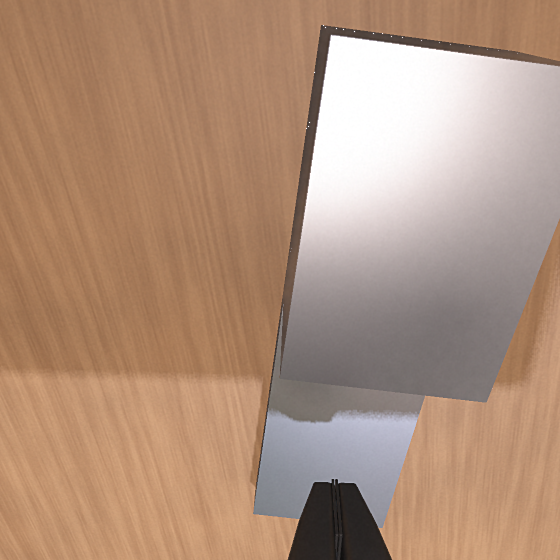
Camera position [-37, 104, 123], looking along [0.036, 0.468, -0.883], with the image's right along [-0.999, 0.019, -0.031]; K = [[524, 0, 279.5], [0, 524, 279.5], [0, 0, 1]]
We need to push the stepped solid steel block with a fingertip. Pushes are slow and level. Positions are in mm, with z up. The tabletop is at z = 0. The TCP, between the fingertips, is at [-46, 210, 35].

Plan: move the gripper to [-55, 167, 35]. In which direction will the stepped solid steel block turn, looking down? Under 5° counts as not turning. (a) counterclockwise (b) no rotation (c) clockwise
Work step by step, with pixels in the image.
The push goes from [333, 498] to [386, 349].
In the image, it goes mostly up.
The center of mass is at [381, 275]. Projected to the push's height, it's at [394, 320].
The push's line passes through the center of mass.
Pushing up, through the center of mass, slides it with almost no turn.
Answer: b

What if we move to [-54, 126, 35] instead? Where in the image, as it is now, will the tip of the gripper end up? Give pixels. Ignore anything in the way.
[396, 145]

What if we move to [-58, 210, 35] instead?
[384, 499]

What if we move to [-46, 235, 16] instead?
[326, 501]
